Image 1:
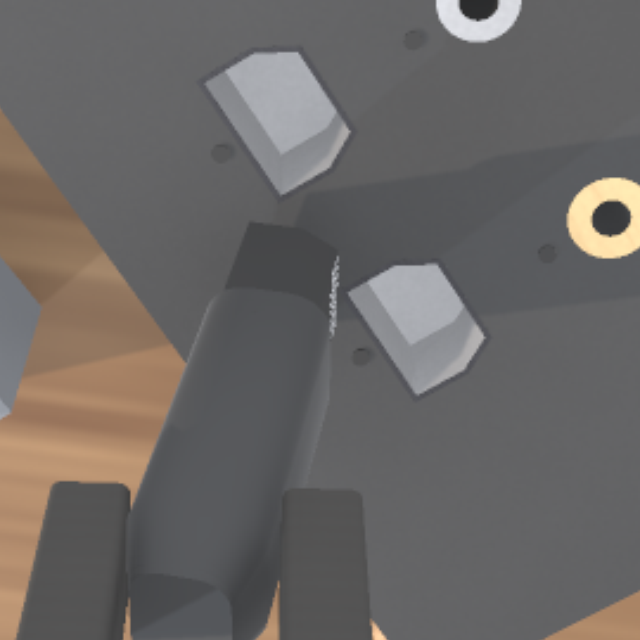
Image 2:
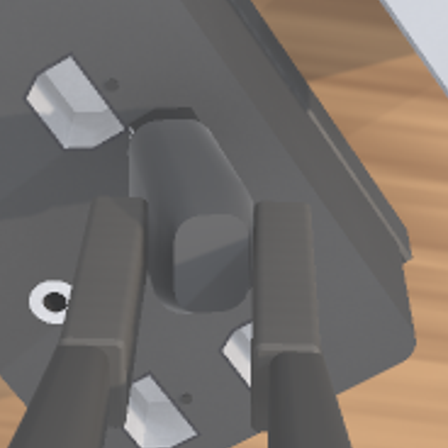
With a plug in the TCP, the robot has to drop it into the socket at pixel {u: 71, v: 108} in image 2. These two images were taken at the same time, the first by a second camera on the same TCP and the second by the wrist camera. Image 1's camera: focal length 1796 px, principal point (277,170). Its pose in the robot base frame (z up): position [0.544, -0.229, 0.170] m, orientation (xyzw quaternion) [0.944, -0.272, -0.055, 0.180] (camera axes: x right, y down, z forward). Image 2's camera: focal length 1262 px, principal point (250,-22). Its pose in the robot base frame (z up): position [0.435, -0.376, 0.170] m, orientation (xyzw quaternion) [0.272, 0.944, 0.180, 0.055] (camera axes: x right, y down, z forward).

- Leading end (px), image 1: (293,280)
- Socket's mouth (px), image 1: (421,323)
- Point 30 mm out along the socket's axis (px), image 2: (41,210)
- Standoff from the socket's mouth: 0.003 m
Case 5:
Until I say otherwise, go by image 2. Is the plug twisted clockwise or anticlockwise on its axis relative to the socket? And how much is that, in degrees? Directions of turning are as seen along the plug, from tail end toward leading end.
34° clockwise
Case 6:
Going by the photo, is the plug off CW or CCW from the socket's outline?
It's off 34° CW.
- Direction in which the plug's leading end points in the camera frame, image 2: [-0.20, -0.14, 0.97]
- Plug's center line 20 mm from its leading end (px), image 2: (178,191)
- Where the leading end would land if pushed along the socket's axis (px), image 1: (293,269)
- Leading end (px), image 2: (160,152)
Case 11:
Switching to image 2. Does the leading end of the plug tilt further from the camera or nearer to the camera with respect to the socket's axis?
Further
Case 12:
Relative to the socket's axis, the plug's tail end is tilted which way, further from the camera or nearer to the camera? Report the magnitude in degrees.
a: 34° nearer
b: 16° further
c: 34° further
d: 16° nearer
d
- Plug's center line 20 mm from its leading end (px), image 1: (253,403)
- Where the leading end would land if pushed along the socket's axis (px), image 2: (162,144)
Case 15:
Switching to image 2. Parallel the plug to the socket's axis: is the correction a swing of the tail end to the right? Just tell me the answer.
No
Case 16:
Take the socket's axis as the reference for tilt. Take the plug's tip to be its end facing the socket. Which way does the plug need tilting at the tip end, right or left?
Right
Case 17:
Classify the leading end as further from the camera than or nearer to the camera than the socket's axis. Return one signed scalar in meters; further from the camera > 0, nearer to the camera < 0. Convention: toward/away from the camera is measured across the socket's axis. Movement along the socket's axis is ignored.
0.003
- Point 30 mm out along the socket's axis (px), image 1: (443,464)
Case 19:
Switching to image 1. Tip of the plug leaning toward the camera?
Yes
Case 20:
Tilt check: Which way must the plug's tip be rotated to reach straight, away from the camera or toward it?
The tip must be rotated 12° away from the camera.
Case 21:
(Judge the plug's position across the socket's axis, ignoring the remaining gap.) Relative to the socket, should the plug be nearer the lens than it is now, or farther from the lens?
Farther
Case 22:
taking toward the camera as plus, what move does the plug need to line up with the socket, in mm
-8 mm
